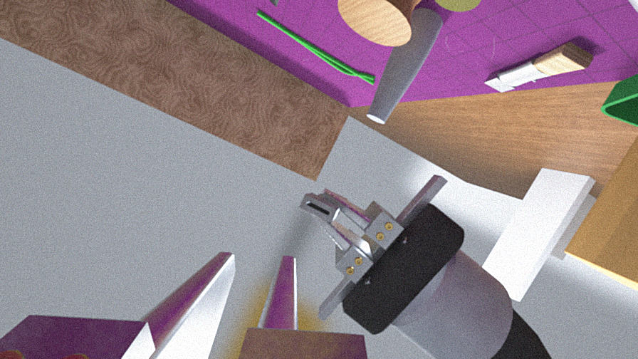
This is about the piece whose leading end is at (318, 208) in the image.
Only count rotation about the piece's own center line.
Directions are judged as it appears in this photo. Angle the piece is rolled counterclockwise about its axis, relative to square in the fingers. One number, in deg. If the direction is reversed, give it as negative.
14
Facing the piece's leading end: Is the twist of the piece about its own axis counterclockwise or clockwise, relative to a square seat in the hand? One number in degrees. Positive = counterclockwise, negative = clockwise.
14
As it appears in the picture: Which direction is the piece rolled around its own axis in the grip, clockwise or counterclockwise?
Counterclockwise
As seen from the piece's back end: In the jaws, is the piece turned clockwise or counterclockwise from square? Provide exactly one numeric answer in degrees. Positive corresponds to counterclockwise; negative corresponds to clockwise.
-14
